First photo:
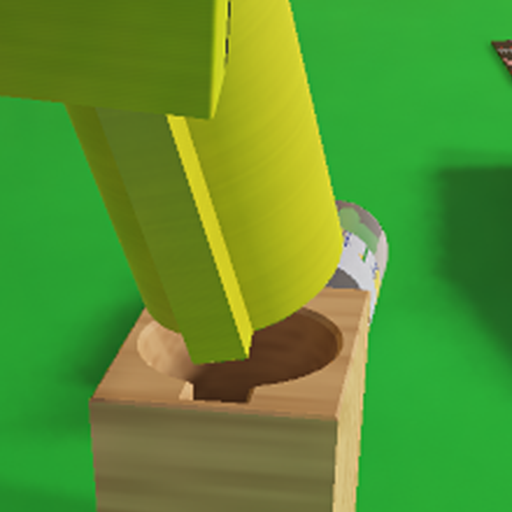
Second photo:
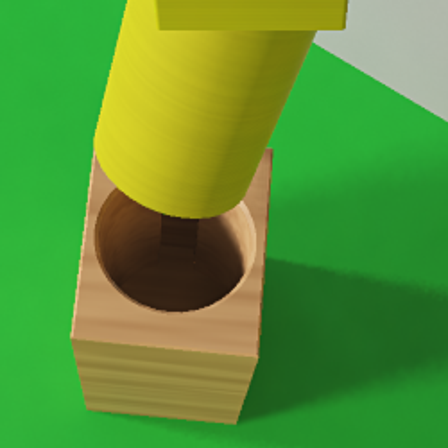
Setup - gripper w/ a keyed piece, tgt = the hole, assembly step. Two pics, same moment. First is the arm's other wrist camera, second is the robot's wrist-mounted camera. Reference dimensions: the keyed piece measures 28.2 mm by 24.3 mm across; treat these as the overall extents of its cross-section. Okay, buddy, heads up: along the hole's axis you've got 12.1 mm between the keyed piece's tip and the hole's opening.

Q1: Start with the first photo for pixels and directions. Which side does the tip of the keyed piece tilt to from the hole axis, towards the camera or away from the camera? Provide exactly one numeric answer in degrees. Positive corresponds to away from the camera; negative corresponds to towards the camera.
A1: 16
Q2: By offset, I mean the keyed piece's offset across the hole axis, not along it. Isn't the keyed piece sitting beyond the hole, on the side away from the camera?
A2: No
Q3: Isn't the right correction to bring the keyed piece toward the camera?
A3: No
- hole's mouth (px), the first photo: (239, 340)
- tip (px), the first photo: (241, 268)
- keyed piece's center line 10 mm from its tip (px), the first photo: (219, 197)
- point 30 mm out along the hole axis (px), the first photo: (241, 91)
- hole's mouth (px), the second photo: (175, 238)
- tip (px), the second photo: (172, 161)
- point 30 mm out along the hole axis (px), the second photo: (182, 136)
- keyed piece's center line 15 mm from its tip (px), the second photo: (200, 80)
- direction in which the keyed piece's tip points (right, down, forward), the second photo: [-0.32, 0.51, 0.80]
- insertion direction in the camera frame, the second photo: [-0.11, 0.24, 0.97]
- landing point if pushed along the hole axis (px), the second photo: (171, 200)
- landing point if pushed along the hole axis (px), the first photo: (241, 363)
